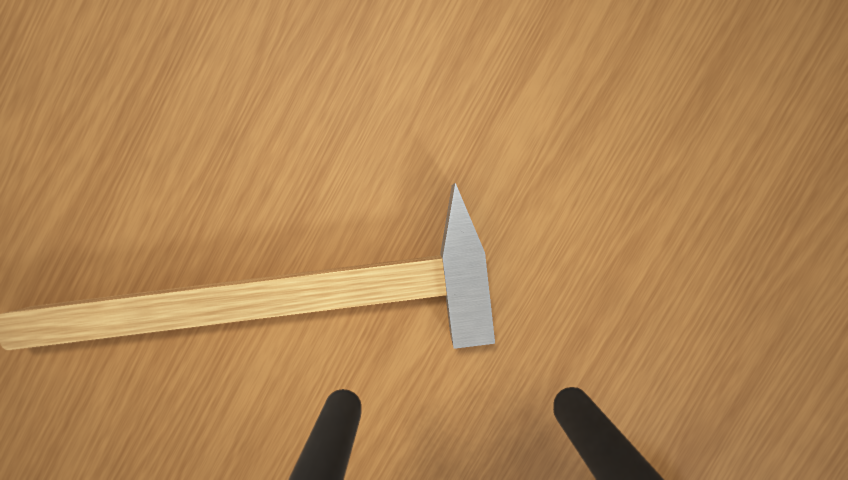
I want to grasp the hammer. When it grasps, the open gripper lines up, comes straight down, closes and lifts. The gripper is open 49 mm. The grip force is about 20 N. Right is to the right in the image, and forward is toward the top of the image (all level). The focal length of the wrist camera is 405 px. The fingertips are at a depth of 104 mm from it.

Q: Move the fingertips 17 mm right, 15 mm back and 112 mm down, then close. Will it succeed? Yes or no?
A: Yes
